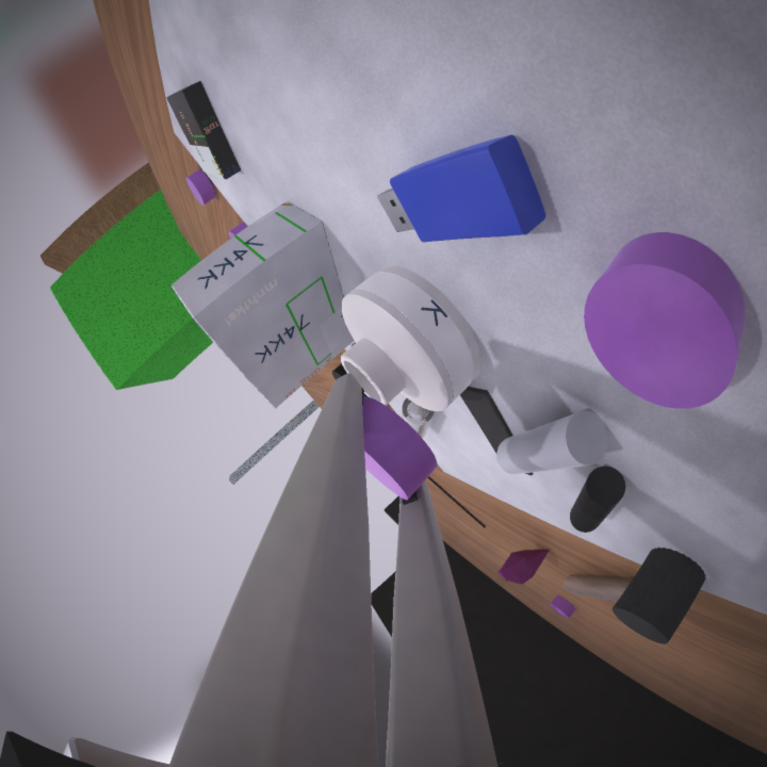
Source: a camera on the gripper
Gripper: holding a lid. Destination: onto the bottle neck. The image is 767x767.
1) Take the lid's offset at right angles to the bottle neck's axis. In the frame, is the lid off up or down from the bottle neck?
down
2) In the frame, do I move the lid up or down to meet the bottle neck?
up
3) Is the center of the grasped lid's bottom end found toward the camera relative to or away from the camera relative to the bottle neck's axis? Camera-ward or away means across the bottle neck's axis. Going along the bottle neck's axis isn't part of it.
toward
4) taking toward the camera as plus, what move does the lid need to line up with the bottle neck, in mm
-28 mm
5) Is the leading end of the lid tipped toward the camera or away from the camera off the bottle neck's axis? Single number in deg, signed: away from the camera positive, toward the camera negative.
4
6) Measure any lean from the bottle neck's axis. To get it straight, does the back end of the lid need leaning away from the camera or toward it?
Away from the camera
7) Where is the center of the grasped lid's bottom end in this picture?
(398, 433)
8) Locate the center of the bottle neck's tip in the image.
(362, 381)
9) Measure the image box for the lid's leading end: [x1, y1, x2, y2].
[362, 396, 437, 468]
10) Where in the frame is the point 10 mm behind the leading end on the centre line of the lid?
(374, 458)
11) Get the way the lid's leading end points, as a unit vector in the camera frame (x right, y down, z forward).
[0.68, -0.67, 0.30]
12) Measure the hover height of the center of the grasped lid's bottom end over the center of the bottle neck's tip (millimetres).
8 mm
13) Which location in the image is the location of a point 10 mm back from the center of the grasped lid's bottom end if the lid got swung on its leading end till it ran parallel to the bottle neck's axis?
(373, 457)
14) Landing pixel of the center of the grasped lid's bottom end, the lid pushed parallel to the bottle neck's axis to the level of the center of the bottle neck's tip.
(418, 414)
